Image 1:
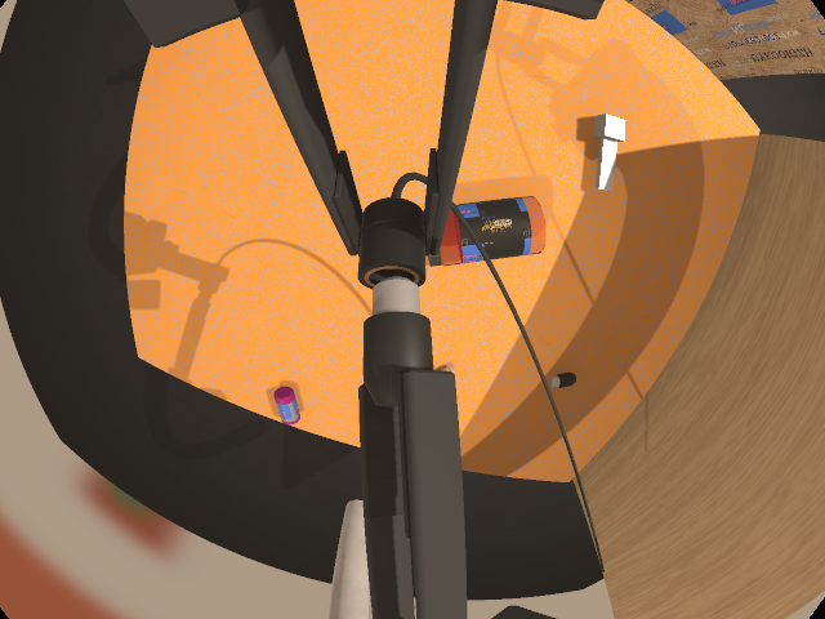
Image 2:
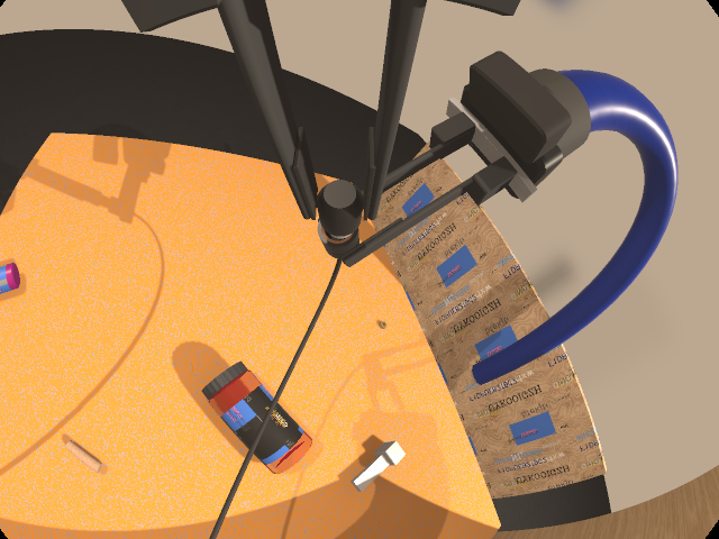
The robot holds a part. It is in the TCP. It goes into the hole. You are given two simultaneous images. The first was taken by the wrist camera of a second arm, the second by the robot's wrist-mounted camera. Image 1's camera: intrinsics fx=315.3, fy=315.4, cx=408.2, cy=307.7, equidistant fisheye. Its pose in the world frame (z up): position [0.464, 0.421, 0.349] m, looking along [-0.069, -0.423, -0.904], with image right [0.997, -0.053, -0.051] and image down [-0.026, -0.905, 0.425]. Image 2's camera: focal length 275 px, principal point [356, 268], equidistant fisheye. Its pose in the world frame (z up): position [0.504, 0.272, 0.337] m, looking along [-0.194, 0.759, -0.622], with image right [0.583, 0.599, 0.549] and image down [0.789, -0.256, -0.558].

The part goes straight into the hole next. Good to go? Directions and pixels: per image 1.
Not yet. Swing the part's back end 2° to the left and 4° further from the camera, pivoting on its tip. Shift the part 1.4 mm to the left and 1.3 mm further from the camera. Then slide it straight in.
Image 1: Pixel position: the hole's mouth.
[391, 279]
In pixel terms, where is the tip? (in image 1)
[395, 284]
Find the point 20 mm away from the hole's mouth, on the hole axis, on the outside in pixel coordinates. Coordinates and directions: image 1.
[390, 337]
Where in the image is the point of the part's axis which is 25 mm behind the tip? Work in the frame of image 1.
[398, 358]
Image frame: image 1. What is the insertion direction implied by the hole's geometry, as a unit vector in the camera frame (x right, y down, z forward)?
[0.00, -0.94, 0.34]
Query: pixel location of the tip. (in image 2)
[340, 226]
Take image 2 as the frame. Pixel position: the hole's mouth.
[337, 227]
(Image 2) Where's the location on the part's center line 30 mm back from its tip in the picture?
[340, 202]
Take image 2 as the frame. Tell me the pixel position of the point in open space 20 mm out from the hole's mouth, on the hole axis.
[333, 212]
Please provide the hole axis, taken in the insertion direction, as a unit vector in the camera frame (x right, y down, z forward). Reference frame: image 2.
[0.03, 0.22, 0.98]
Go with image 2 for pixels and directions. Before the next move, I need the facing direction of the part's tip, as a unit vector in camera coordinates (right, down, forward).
[-0.04, 0.21, 0.98]
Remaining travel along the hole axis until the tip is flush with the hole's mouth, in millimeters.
2.6 mm
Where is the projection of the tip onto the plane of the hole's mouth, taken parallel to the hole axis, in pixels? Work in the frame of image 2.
[341, 228]
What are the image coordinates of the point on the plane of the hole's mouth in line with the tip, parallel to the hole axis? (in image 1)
[396, 277]
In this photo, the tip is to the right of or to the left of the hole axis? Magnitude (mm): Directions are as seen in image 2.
right, 1.6 mm
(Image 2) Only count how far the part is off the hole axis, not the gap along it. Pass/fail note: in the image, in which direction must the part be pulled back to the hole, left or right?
Left
